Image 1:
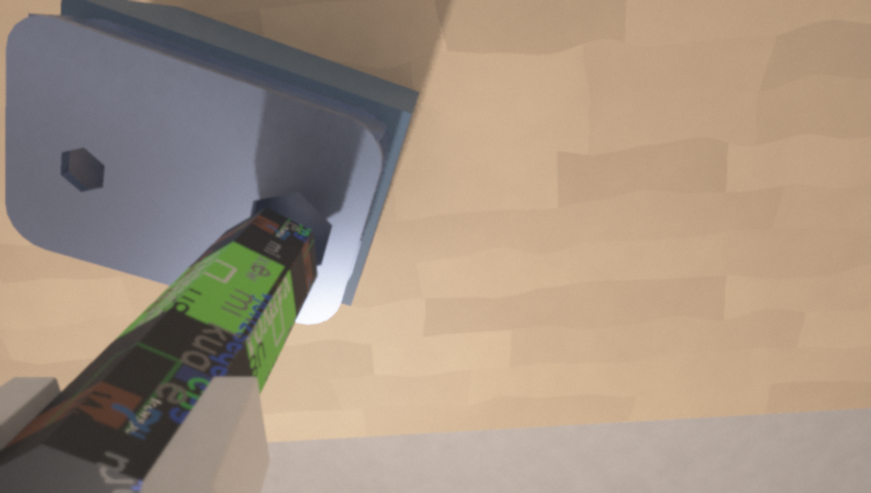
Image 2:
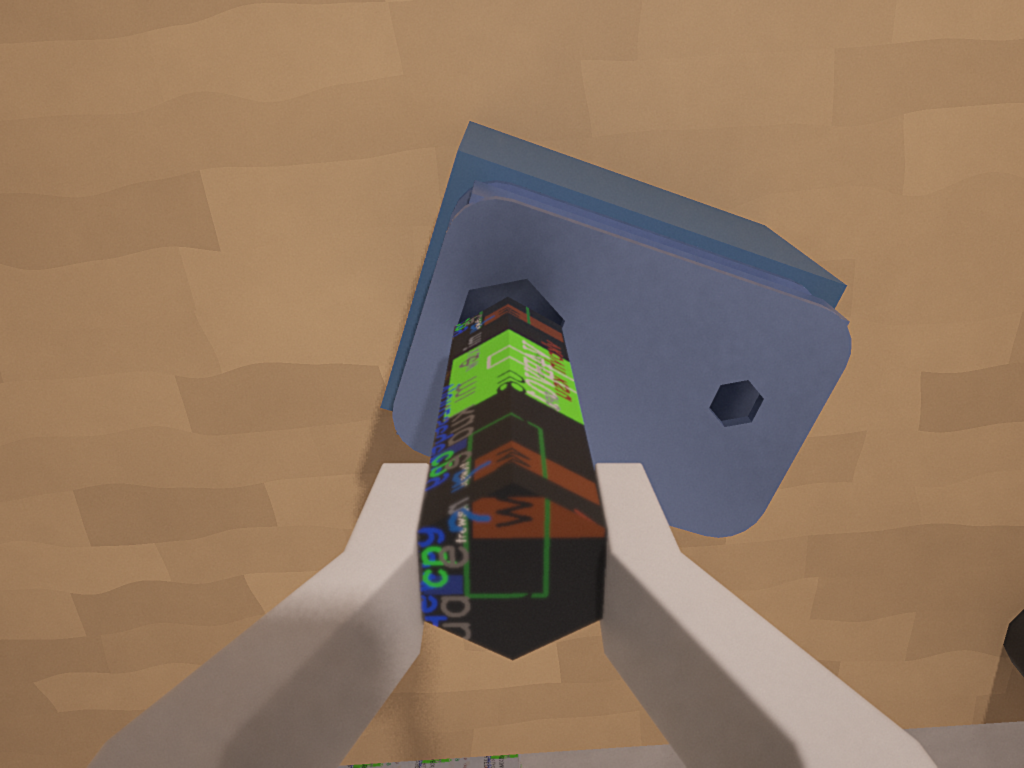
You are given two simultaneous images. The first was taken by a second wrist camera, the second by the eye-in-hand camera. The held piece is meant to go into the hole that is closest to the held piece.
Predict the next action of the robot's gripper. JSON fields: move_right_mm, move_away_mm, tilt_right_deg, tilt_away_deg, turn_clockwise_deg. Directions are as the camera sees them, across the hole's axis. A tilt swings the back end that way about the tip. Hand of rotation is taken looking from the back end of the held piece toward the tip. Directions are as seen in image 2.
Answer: {"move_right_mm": 0.1, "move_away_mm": 0.0, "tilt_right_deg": 0, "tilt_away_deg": 2, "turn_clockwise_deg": 19}
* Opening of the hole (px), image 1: [288, 233]
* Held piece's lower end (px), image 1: [273, 253]
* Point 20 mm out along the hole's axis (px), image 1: [270, 256]
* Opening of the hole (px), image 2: [508, 331]
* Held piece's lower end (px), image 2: [508, 355]
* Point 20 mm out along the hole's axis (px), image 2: [508, 358]
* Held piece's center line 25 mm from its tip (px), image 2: [508, 392]
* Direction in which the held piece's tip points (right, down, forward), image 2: [-0.01, -0.38, 0.92]
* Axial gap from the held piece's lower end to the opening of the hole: 18 mm
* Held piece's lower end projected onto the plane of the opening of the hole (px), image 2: [507, 331]
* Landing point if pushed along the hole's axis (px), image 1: [288, 233]
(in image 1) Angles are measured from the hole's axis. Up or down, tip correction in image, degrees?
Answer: Down 1.9°
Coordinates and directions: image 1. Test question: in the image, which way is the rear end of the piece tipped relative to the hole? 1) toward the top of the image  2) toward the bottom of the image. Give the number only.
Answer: 2
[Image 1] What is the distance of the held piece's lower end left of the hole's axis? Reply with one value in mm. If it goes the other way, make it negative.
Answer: 0
